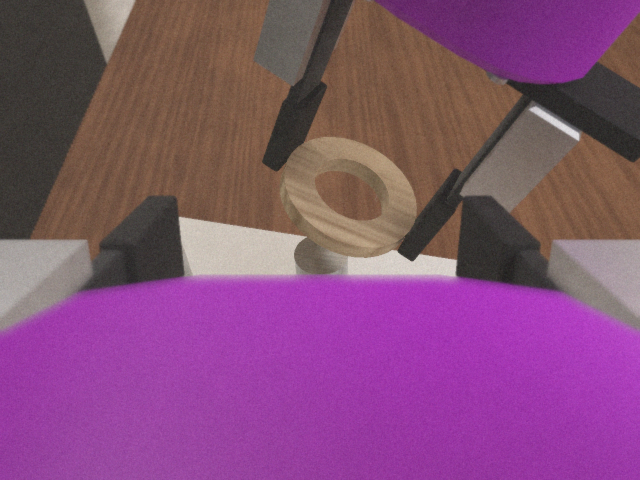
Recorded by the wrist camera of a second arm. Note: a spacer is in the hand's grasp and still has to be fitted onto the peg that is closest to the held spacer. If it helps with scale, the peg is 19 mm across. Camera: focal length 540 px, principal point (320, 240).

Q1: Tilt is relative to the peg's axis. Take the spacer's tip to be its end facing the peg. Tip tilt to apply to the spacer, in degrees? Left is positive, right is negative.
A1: -20°
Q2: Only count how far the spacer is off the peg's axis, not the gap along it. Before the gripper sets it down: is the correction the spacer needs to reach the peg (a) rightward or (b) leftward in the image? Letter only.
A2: b
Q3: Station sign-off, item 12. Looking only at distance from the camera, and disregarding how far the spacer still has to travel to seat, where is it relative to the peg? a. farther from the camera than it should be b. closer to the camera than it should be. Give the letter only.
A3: a
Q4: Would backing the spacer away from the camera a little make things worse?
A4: Yes
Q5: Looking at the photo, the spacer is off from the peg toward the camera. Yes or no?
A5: No
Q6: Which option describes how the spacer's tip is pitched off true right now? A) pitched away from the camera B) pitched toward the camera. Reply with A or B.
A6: A
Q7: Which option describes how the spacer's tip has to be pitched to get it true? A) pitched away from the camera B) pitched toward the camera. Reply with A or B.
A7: B
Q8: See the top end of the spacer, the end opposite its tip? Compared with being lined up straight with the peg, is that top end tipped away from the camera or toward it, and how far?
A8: Toward the camera, 6 degrees.
